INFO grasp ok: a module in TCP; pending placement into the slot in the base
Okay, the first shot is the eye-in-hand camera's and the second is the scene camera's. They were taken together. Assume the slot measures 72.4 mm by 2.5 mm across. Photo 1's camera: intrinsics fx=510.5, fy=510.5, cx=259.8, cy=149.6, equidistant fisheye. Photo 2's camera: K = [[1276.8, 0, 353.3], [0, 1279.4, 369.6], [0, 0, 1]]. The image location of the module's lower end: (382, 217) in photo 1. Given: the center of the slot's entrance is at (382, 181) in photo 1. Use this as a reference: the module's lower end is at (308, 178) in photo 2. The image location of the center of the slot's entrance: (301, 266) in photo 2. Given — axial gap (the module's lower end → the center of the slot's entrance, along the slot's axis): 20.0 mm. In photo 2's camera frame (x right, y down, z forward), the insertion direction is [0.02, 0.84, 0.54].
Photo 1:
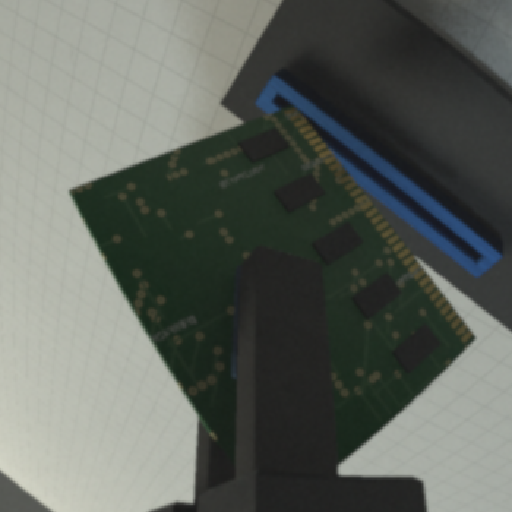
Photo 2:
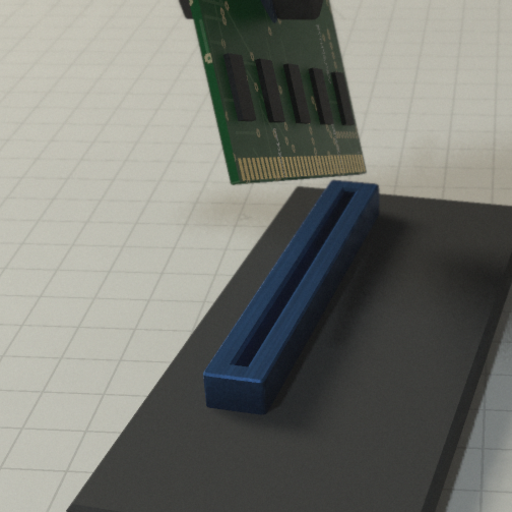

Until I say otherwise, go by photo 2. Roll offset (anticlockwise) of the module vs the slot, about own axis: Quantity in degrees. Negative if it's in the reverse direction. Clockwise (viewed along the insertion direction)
1
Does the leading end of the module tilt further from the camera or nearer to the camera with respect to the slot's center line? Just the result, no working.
Nearer
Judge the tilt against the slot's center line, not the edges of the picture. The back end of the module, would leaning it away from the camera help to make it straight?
No
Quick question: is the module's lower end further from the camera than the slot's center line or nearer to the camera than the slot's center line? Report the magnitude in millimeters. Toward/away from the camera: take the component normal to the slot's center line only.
Nearer, 3 mm
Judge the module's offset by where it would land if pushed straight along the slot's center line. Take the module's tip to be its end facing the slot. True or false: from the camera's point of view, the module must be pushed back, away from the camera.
True
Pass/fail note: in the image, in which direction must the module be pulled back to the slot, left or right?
Left
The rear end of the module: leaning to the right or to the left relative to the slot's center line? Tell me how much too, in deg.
Left, 10°
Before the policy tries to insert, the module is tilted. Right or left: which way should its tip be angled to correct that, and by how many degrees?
Left, 10 degrees
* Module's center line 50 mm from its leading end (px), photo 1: (200, 325)
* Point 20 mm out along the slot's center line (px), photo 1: (366, 219)
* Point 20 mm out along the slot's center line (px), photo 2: (296, 171)
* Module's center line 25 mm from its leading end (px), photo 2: (278, 43)
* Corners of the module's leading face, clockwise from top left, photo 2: (234, 185), (243, 183), (365, 173), (357, 175)
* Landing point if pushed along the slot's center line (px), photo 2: (313, 273)
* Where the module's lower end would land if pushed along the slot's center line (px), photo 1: (396, 179)
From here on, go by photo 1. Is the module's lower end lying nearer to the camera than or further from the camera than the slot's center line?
Nearer
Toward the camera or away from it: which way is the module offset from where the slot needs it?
Toward
